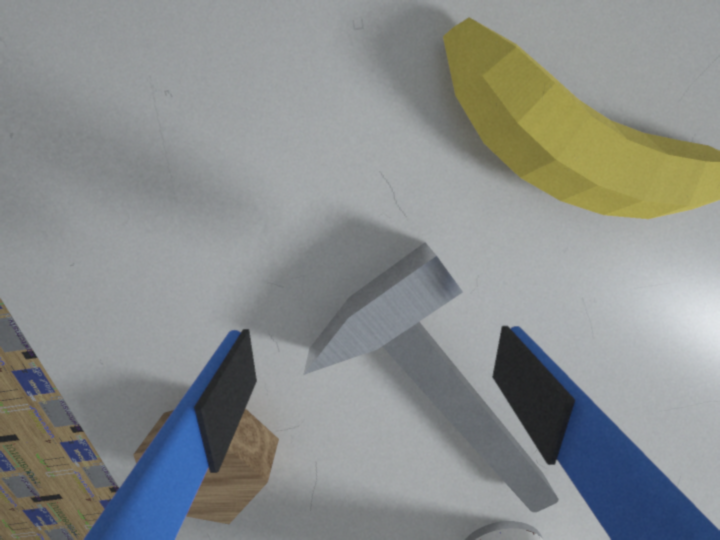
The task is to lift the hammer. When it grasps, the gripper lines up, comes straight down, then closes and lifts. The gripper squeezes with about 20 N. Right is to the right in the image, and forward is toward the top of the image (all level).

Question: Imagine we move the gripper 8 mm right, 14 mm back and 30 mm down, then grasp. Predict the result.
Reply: The fingers miss it, and close on air.
